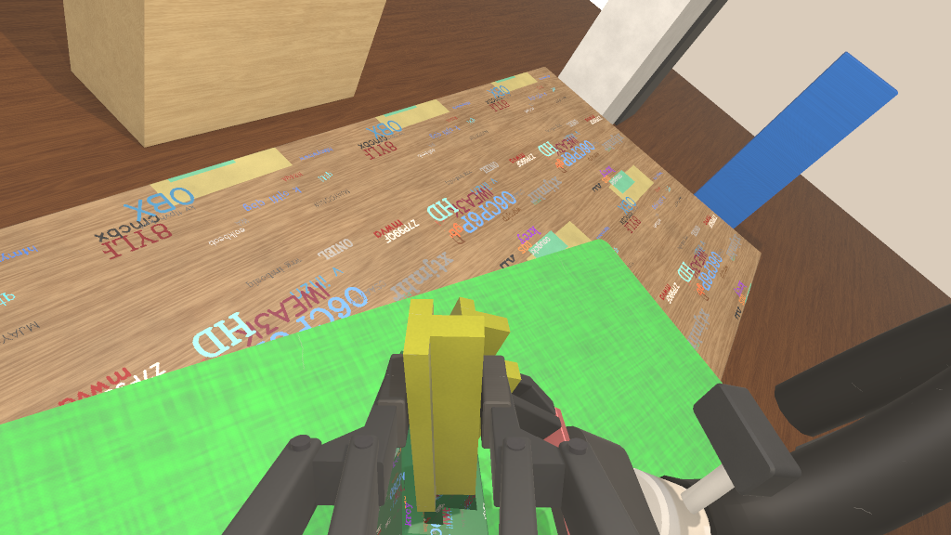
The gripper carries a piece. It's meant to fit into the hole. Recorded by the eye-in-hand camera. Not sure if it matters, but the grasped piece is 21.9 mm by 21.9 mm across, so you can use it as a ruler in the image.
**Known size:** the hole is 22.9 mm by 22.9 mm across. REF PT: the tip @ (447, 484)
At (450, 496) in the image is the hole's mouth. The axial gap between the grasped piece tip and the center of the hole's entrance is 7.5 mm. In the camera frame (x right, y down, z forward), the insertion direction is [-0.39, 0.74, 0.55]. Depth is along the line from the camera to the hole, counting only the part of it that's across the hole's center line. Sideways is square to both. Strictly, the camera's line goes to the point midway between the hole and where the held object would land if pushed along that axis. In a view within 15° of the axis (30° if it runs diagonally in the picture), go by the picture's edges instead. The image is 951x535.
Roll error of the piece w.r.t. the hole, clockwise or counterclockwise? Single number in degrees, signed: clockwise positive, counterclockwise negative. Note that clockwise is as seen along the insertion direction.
+6.6
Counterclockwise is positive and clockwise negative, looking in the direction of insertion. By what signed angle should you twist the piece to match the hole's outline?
+6.6°
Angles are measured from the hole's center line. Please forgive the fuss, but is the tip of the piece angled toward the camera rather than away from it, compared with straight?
No
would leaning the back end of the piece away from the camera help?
yes
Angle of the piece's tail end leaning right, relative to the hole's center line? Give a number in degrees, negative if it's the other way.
-17.0
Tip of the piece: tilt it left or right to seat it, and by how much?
Left by 17.0°
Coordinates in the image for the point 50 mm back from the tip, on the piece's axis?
(446, 407)
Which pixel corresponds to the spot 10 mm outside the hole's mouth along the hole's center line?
(459, 484)
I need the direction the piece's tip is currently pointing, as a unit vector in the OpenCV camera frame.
[-0.03, 0.78, 0.63]
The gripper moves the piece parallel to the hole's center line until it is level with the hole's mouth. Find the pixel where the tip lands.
(440, 493)
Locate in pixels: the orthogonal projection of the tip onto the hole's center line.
(456, 487)
